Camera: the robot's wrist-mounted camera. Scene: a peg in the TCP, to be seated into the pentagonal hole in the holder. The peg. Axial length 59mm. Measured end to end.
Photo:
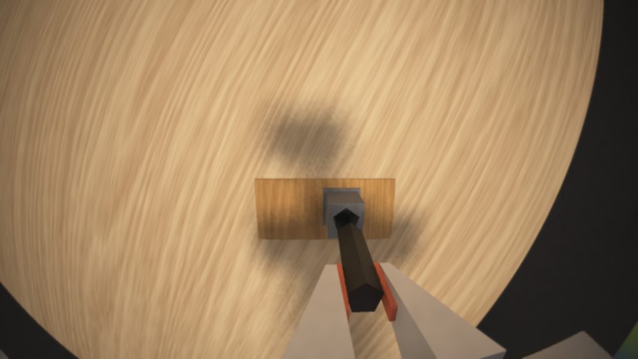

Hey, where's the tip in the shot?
(349, 234)
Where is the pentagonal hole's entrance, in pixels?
(345, 221)
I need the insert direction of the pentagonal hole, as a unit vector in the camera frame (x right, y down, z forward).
[0.00, -0.19, 0.98]
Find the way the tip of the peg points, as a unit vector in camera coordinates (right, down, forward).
[0.03, -0.18, 0.98]
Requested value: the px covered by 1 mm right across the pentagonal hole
1.8
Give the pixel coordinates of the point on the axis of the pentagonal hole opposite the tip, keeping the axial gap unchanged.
(348, 228)
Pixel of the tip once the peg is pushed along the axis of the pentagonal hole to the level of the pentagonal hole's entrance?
(347, 226)
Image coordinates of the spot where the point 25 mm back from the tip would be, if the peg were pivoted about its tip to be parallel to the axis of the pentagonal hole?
(355, 255)
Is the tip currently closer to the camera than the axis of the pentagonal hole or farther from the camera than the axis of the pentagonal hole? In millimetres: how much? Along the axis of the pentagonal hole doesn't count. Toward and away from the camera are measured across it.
3.4 mm farther
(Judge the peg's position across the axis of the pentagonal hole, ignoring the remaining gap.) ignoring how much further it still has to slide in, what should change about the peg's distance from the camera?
make it closer
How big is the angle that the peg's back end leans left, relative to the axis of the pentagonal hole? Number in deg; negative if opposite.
1
